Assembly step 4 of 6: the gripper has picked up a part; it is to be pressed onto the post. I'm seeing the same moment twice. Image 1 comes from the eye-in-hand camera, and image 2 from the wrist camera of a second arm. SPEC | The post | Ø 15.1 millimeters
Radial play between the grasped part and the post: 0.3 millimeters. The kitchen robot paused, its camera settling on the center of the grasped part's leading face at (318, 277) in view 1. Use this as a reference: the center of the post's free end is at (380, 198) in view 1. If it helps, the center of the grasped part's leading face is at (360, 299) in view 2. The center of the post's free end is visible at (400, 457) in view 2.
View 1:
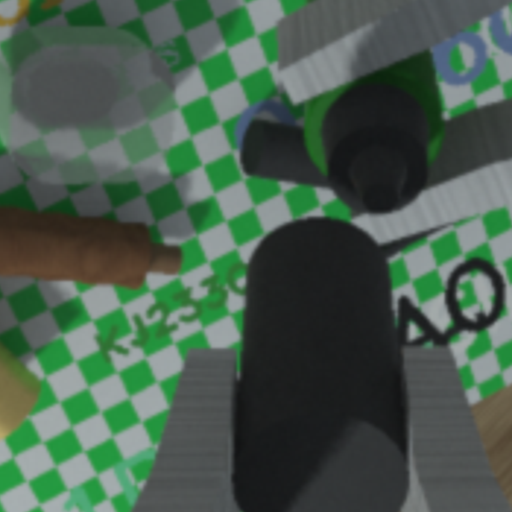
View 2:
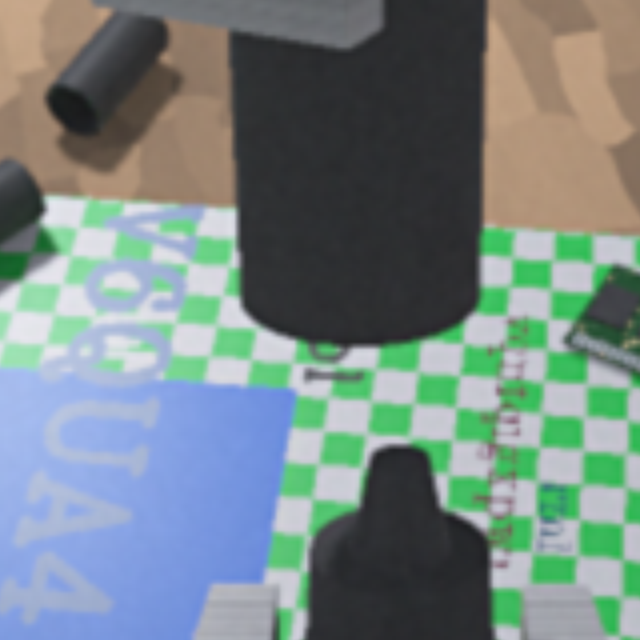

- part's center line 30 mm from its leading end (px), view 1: (319, 426)
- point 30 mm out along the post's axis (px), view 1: (392, 331)
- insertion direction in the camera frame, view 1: [0.00, -0.53, 0.85]
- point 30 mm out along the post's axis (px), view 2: (400, 52)
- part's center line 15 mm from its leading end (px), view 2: (358, 106)
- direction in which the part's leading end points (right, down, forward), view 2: [0.00, 0.88, 0.48]
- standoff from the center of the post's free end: 8.2 mm
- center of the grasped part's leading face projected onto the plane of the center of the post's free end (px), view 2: (361, 396)
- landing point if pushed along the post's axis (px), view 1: (318, 244)
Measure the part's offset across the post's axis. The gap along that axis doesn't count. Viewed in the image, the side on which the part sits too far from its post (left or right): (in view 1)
Left
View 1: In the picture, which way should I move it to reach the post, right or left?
right
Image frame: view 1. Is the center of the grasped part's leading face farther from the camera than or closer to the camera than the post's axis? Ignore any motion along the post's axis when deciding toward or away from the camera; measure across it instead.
farther
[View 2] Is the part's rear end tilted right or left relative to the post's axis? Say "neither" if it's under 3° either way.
neither
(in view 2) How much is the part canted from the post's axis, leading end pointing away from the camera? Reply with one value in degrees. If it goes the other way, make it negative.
0
